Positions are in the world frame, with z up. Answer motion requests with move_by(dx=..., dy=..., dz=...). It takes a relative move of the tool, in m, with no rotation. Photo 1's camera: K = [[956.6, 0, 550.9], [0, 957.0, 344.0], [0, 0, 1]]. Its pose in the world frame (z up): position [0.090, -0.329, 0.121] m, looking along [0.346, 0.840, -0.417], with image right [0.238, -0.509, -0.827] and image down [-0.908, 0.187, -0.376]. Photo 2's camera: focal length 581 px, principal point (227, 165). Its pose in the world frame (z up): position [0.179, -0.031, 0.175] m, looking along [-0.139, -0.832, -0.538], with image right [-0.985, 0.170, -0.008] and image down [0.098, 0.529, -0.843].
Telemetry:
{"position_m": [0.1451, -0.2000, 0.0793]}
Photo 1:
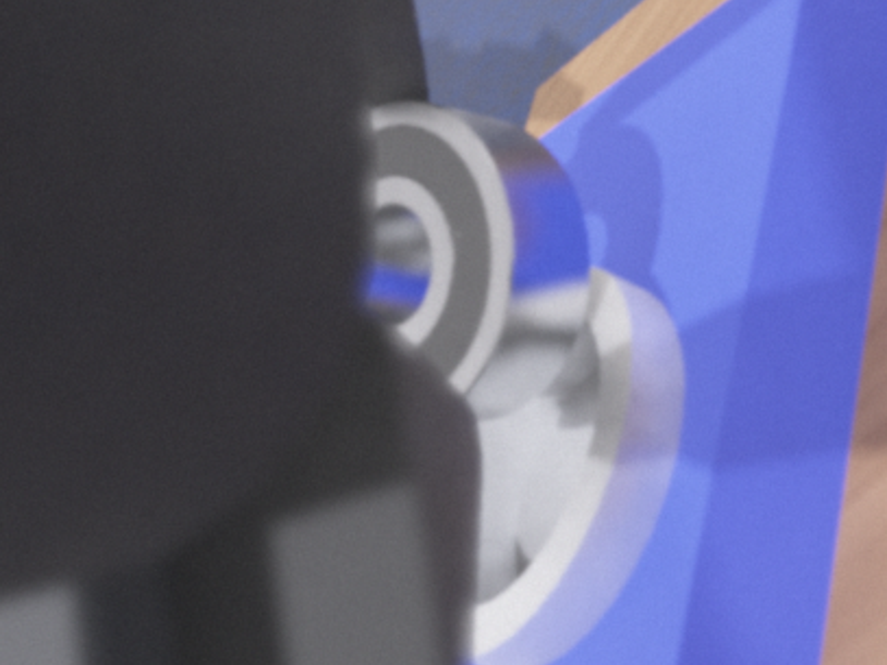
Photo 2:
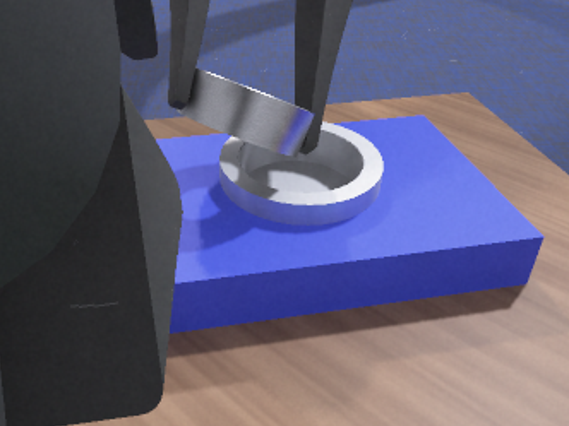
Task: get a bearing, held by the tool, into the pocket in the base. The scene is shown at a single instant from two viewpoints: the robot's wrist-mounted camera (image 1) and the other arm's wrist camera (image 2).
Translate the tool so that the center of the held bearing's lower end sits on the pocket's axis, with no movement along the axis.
move_by(dx=-0.0239, dy=-0.0010, dz=0.0000)
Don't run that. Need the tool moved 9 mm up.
move_by(dx=0.0000, dy=0.0000, dz=0.0090)
